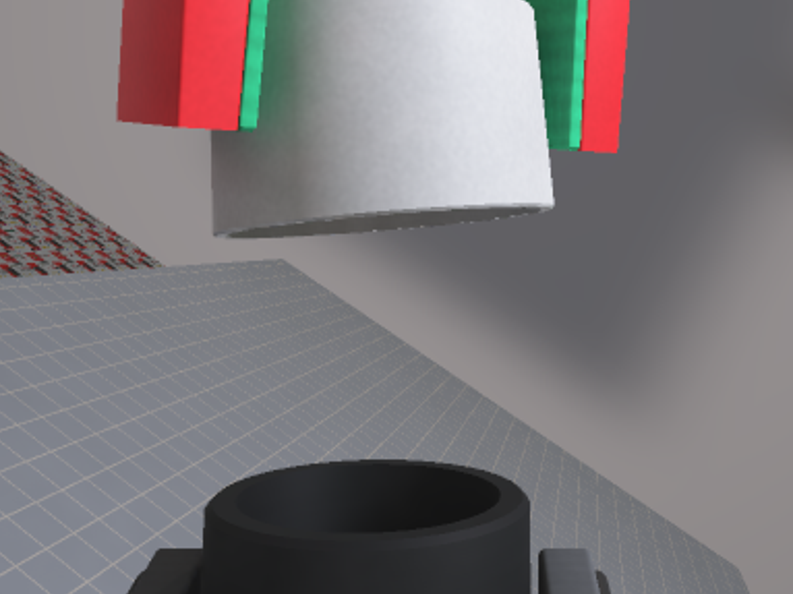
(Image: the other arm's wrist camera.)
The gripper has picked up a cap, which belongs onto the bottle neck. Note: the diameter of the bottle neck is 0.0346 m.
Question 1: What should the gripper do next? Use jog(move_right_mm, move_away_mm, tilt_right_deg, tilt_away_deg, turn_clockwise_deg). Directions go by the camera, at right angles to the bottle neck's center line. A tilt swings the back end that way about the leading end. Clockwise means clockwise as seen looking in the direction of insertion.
jog(-1.3, 2.4, 5, -2, 0)
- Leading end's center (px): x=386, y=223
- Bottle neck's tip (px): x=369, y=494
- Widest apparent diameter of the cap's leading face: 342 px
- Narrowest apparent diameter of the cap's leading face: 16 px
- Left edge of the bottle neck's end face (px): x=213, y=497
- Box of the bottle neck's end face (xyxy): [212, 459, 522, 540]
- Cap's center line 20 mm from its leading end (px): x=375, y=49
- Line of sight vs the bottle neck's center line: 77 degrees
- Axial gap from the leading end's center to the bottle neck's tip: 29 mm
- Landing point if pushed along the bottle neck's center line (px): x=381, y=499
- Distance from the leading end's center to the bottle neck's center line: 3 mm
